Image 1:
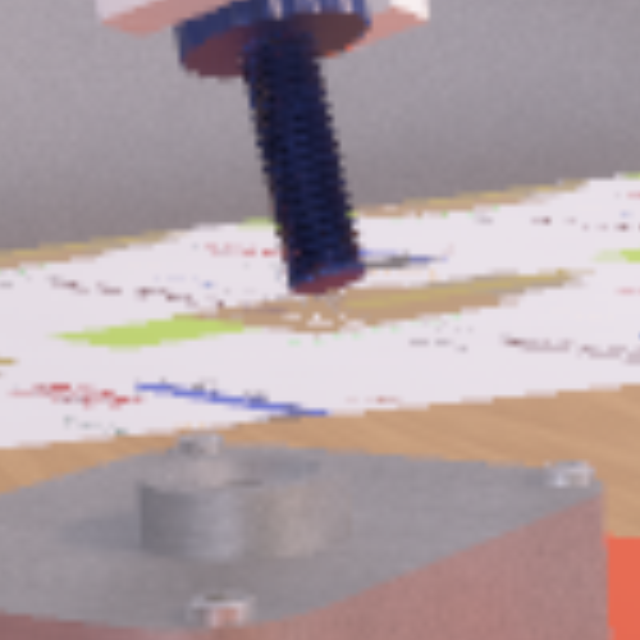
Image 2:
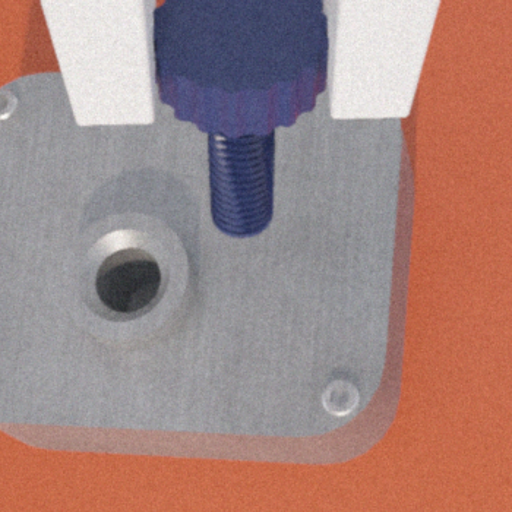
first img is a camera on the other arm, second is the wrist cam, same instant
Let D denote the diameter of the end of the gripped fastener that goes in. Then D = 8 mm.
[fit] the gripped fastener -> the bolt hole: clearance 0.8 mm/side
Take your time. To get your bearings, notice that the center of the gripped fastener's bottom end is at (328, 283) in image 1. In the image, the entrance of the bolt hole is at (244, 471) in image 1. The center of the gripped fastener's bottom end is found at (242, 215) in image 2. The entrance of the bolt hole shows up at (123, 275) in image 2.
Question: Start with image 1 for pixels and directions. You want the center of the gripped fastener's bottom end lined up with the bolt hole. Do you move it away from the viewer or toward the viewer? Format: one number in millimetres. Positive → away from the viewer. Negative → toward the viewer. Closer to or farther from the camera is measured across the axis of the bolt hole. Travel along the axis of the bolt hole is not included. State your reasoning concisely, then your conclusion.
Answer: Image 1: lower end at (328, 283), bolt hole at (244, 471)
Image 2: lower end at (242, 215), bolt hole at (123, 275)
Let g be the gap along the axis, d the offset away from image 1's camera, and s the offset to the right in image 1
s ≈ 8.1 mm
In image 1 it looks 16.6 mm out along the axis: 0.98 g + 0.19 d = 16.6
In image 2 it looks 16.0 mm across the axis (right is positive): 0.98 d - 0.21 s = 16.0
Solving: g = 13.4 mm, d = 18.1 mm
So: -18.1

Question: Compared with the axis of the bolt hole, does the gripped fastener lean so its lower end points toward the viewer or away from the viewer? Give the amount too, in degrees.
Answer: toward, 19°

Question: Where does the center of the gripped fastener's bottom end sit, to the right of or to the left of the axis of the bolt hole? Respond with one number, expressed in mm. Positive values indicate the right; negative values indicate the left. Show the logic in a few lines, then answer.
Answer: Lower end at (328, 283), bolt hole at (244, 471)
Gap along the axis ≈ 13.5 mm
Pushed straight in, it lands at (332, 429)
Its miss has a component of 89.7 px to the right
Scale that way ≈ 11.03 px/mm
Offset = 89.7 / 11.03 = 8.1 mm
So: +8.1

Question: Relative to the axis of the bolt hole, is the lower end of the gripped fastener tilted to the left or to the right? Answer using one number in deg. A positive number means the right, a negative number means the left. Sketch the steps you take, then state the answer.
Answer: Lower end at (328, 283)
20 mm back along its center line: (285, 83)
If it were straight, that would be at (321, 70)
The difference has a component of 36.5 px to the left
At about 10.38 px/mm, that's 36.5 / 10.38 = 3.5 mm
Its back end leans asin(3.5 / 20) = 10° that way, so its lower end points to the right
So: +10
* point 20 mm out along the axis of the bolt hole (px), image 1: (237, 239)
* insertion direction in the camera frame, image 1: [0.04, 1.00, -0.09]
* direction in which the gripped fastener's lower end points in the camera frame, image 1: [0.23, 0.89, -0.40]
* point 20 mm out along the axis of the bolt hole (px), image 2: (75, 223)
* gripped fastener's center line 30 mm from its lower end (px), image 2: (240, 30)
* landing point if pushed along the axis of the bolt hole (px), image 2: (263, 251)

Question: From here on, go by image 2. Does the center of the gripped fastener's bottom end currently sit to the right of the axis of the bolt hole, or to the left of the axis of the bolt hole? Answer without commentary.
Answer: right
